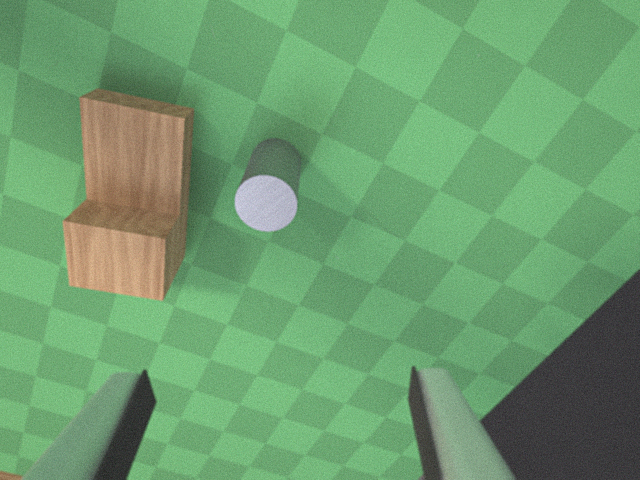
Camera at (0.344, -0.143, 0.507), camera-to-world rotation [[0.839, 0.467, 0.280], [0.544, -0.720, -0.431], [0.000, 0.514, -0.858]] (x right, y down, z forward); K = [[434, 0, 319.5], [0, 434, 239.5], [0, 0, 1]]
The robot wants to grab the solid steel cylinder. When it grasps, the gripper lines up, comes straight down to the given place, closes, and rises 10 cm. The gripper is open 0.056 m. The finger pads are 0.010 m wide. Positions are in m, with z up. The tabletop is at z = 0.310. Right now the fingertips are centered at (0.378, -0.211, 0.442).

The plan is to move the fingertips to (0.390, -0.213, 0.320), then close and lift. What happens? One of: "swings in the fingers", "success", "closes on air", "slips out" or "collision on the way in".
collision on the way in

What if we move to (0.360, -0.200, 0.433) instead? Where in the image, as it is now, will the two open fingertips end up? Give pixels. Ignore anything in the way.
(103, 289) and (365, 285)

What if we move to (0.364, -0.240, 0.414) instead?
(100, 346) and (290, 343)

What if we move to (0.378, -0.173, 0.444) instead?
(230, 269) and (547, 264)

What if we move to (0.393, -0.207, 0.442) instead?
(221, 401) and (472, 398)
